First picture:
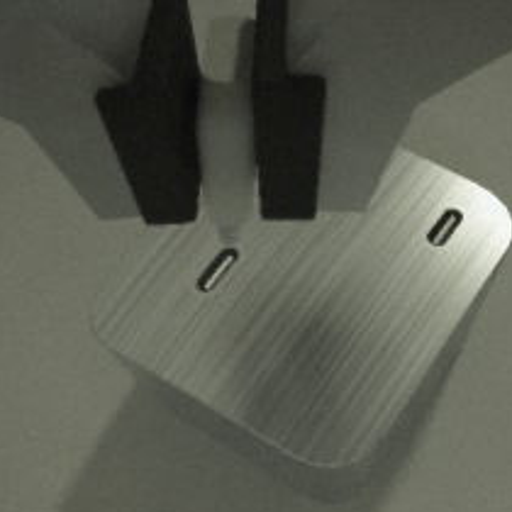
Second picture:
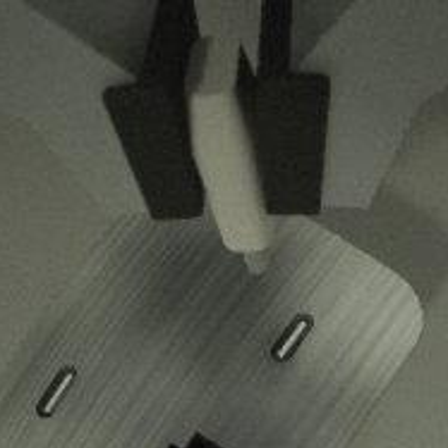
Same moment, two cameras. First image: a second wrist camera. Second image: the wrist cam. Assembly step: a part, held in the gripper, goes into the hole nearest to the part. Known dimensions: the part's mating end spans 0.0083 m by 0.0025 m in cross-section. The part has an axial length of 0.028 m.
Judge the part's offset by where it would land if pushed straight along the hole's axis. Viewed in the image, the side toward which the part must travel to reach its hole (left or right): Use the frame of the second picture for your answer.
Right
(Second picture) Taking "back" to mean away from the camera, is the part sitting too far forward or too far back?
too far back
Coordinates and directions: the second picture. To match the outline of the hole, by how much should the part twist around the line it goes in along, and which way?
Clockwise, 33°.
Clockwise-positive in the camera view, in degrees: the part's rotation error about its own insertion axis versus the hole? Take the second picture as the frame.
-33°
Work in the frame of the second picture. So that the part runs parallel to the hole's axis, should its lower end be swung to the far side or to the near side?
Far side
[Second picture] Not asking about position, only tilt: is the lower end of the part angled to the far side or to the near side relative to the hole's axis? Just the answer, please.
Near side
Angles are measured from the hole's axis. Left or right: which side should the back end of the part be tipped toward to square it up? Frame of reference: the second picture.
Right
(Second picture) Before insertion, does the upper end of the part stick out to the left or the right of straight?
left
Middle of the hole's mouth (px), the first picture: [217, 269]
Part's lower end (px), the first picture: [230, 216]
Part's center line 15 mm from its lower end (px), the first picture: [229, 142]
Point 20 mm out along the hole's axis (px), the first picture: [187, 189]
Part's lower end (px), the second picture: [259, 245]
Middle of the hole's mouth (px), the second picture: [292, 337]
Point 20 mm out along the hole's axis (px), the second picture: [307, 284]
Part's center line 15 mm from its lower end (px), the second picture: [239, 165]
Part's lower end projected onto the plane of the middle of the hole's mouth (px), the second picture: [255, 305]
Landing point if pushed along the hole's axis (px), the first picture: [253, 294]
